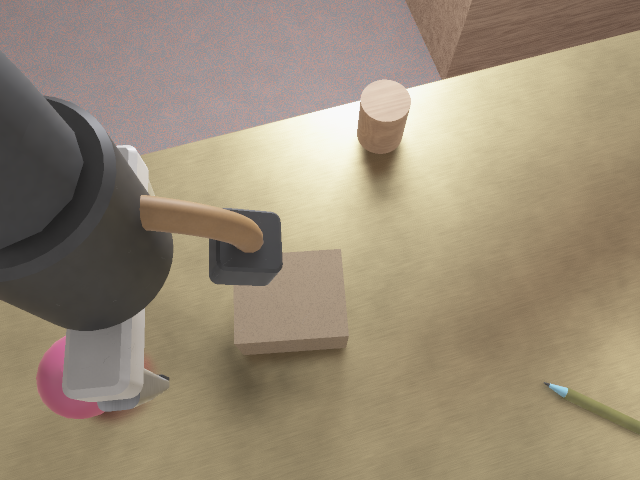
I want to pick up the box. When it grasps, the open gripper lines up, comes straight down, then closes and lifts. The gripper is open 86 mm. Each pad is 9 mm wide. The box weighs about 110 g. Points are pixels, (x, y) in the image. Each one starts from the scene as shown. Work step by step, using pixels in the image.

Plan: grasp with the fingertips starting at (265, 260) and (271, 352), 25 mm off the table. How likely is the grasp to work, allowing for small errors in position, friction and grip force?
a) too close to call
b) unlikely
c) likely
Way in: clear.
The fingers overlap it by 32 mm from their tips.
Width at the pads: 77 mm
Once gripped, the pads press on it head-on.
Weight: about 110 g
Center of mass: (291, 303), 21 mm horizontally from the middle of where it's gripped
The pads can hold that.
Answer: c

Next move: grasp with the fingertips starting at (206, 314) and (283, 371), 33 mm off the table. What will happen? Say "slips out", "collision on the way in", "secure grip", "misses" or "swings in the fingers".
Way in: clear.
The fingers overlap it by 25 mm from their tips.
They meet a corner or a slope.
That's too steep for friction to hold.
Answer: slips out
